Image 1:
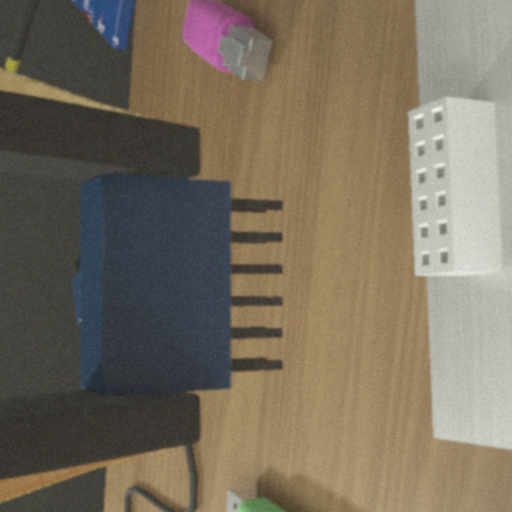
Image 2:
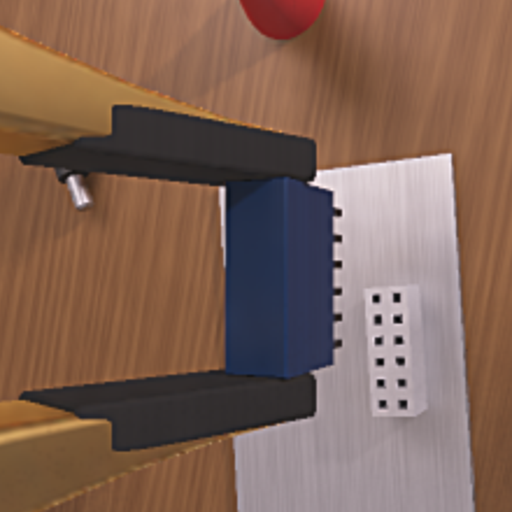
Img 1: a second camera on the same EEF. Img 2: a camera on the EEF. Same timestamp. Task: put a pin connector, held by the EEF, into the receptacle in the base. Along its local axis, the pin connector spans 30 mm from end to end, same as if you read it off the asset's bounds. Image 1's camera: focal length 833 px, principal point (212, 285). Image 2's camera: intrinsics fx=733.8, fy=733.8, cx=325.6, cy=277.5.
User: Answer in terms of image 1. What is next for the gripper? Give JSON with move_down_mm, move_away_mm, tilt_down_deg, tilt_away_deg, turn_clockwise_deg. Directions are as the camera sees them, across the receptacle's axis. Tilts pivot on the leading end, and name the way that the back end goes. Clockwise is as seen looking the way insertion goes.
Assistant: {"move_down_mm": -17.5, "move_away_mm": 3.2, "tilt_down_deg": 0, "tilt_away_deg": 0, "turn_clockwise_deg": -4}
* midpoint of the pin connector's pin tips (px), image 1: (272, 285)
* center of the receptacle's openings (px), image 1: (430, 188)
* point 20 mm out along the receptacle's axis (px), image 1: (338, 182)
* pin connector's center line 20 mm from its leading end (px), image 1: (157, 285)
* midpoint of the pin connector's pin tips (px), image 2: (327, 278)
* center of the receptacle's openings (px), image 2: (389, 351)
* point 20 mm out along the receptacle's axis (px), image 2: (360, 360)
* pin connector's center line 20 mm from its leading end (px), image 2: (282, 278)
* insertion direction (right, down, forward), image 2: [0.39, 0.00, 0.92]
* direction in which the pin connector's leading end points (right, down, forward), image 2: [0.38, 0.00, 0.93]
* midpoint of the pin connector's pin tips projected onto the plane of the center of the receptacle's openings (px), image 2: (381, 277)
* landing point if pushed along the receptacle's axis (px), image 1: (437, 285)
